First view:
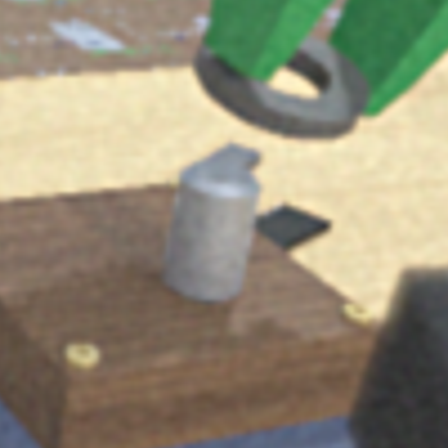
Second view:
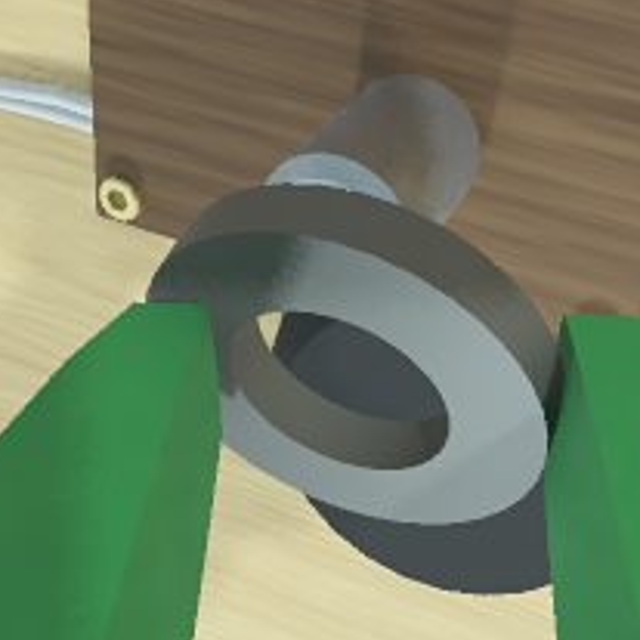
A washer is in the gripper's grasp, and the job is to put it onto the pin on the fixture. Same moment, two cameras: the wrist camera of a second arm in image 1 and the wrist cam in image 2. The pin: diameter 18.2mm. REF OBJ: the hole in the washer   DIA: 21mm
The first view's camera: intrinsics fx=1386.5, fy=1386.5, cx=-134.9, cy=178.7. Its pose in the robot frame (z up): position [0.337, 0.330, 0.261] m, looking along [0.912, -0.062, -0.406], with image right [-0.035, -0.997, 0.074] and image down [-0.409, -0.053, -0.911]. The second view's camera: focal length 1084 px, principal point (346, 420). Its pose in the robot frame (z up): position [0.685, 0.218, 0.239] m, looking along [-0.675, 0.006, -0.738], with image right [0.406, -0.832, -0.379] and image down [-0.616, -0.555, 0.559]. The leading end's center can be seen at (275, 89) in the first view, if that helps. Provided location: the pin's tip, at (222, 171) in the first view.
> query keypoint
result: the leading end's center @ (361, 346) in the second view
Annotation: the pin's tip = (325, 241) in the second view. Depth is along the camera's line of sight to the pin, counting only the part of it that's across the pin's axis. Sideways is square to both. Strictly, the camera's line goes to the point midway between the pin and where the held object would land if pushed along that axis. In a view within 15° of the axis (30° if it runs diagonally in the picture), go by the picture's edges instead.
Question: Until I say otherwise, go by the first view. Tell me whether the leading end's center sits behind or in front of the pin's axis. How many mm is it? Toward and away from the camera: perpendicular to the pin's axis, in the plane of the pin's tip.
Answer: Behind, 8.4 mm
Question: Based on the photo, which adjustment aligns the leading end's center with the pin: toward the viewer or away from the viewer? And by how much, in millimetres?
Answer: Toward, 8.4 mm
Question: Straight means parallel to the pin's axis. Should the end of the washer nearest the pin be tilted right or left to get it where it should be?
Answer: right
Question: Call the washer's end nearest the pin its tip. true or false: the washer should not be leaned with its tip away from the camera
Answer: true
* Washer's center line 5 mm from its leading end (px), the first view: (283, 71)
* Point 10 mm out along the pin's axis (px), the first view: (230, 130)
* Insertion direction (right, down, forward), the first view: [-0.07, 0.91, 0.41]
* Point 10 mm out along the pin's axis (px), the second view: (286, 284)
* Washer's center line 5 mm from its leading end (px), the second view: (341, 387)
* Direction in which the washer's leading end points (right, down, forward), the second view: [0.37, -0.76, 0.54]
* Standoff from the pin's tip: 18.2 mm
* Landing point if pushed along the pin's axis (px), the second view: (426, 257)
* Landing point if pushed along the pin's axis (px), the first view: (259, 164)
